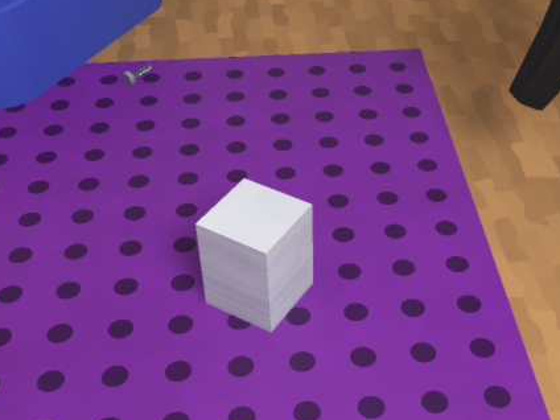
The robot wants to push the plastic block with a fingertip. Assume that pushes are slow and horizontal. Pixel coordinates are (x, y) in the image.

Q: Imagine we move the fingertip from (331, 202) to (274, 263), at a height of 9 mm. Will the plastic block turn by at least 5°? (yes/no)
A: no
